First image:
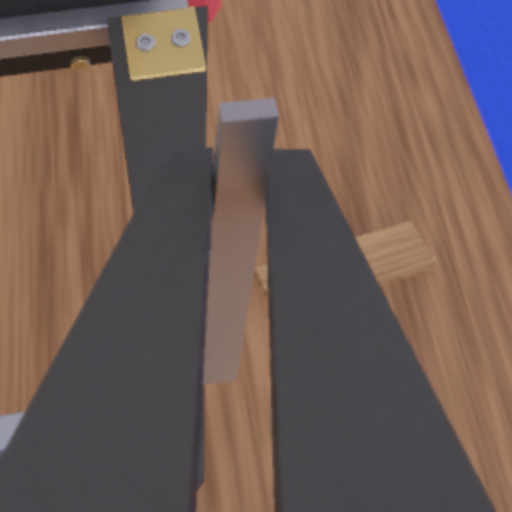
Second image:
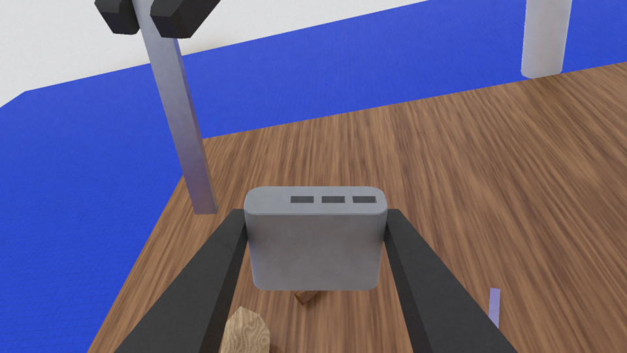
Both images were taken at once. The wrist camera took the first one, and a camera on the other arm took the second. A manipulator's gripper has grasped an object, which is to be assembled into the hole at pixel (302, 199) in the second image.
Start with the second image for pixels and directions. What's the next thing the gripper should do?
Tilt the object's tail end 3° right, pivoting on its tip. Shift the object 32.0 mm right and 2.4 mm away from the camera. Then guide it straight in.
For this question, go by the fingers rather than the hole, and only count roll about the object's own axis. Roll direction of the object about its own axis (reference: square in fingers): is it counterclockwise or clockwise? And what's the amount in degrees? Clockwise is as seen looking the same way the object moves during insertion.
11° counterclockwise
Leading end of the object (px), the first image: (216, 375)
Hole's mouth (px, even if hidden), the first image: (54, 452)
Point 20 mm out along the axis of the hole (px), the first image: (40, 413)
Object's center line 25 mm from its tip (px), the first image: (224, 313)
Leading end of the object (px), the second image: (207, 211)
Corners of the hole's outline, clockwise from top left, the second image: (290, 196), (313, 196), (313, 202), (290, 202)
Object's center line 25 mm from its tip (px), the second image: (189, 145)
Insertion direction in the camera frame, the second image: [0.00, 0.84, 0.55]
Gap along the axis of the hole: 1.3 mm
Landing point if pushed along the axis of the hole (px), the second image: (207, 214)
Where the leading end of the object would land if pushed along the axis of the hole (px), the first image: (216, 377)
